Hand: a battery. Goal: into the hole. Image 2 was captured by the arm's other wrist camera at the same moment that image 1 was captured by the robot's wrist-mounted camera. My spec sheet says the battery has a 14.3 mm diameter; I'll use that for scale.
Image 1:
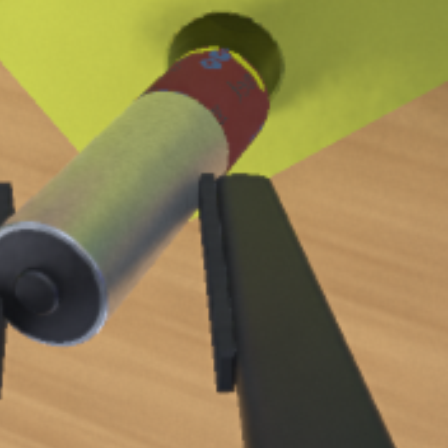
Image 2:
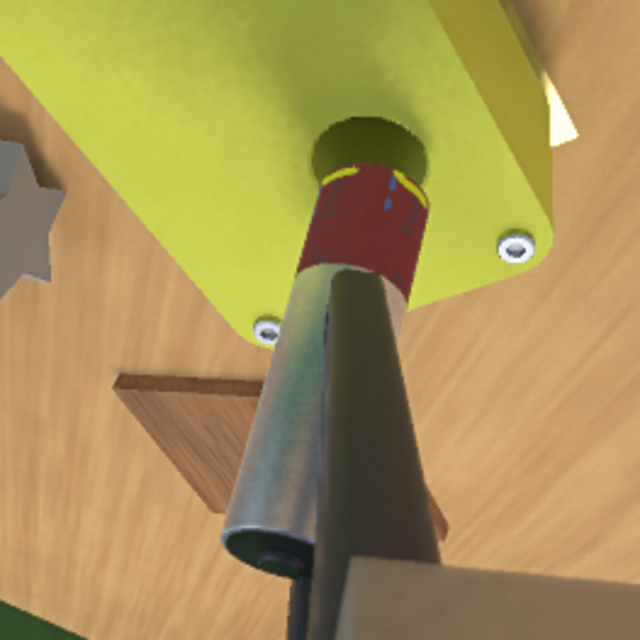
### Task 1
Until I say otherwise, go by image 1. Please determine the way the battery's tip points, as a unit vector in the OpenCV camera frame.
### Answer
[0.45, -0.45, 0.77]
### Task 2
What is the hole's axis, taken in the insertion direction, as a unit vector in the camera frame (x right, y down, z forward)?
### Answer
[0.24, -0.55, 0.80]
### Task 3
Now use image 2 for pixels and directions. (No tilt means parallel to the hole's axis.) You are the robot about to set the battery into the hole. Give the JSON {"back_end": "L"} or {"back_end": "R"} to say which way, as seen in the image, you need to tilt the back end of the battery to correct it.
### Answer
{"back_end": "R"}
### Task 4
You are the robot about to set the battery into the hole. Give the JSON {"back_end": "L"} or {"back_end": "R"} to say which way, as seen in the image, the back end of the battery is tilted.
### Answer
{"back_end": "L"}
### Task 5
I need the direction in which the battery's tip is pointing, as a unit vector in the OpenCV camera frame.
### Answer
[0.24, -0.86, 0.45]
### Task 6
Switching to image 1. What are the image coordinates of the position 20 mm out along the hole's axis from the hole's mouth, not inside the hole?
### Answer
[202, 142]
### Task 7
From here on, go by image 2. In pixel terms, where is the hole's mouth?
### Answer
[368, 167]
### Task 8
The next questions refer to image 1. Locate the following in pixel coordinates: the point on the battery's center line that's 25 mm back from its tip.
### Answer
[141, 179]
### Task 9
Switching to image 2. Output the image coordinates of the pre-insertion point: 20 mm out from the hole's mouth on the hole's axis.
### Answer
[353, 271]
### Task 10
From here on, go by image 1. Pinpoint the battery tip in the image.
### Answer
[217, 97]
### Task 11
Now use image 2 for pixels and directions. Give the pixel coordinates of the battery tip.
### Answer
[374, 199]
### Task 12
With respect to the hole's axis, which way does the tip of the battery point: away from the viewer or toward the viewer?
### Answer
Toward
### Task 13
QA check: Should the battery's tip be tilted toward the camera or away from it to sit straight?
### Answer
The tip should be tilted 13° away from the camera.
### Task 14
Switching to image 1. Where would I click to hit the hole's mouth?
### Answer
[223, 66]
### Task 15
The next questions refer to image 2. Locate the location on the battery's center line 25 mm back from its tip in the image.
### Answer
[332, 363]
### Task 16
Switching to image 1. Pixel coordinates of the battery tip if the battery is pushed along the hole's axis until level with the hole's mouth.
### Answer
[223, 75]
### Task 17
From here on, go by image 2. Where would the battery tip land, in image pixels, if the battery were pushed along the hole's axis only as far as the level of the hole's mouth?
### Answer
[378, 168]
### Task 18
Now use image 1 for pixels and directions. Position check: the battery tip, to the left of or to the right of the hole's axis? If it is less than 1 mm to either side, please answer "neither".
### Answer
neither
